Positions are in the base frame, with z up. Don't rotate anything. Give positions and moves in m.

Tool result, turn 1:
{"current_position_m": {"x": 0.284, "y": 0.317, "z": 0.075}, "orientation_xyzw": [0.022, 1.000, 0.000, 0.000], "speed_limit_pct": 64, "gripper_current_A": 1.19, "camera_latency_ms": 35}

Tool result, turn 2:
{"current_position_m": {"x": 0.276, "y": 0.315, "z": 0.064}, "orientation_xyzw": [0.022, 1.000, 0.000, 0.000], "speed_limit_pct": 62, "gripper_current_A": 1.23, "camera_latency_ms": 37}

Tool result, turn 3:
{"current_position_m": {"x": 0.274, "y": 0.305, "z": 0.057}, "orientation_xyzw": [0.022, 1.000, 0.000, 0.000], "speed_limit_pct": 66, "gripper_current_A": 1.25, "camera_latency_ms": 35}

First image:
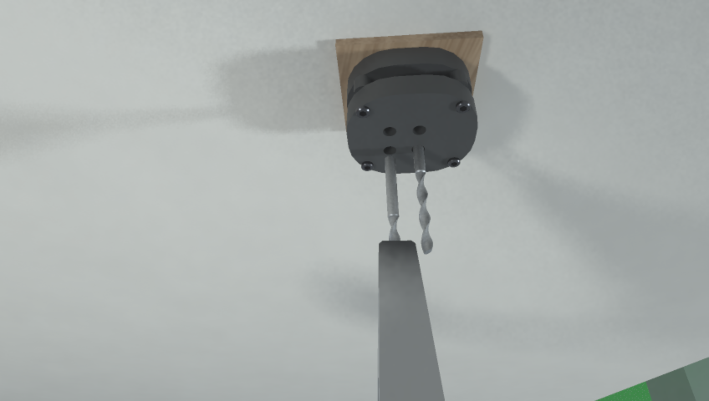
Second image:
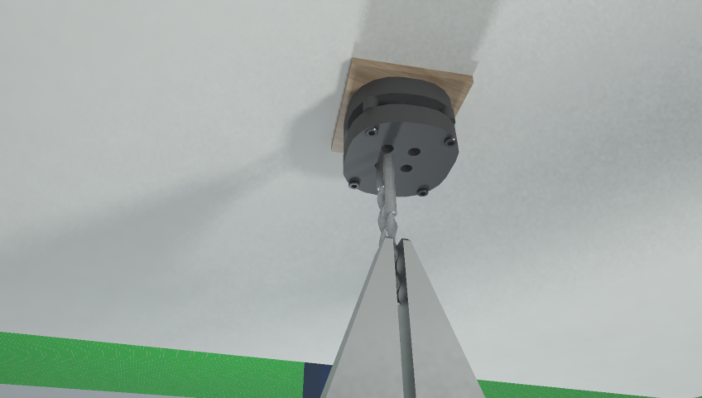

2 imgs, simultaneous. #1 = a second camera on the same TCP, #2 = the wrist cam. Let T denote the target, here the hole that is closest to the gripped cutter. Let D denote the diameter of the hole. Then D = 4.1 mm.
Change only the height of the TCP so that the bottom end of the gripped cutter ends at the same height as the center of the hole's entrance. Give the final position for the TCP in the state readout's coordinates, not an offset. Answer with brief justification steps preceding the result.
Now at {"x": 0.274, "y": 0.305, "z": 0.057}
Move by {"x": 0.000, "y": 0.000, "z": -0.003}
x: 0.274 + 0.000 = 0.274
y: 0.305 + 0.000 = 0.305
z: 0.057 - 0.003 = 0.054
Answer: {"x": 0.274, "y": 0.305, "z": 0.054}
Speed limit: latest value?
66%
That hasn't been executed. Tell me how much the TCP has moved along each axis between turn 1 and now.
{"x": -0.010, "y": -0.012, "z": -0.018}
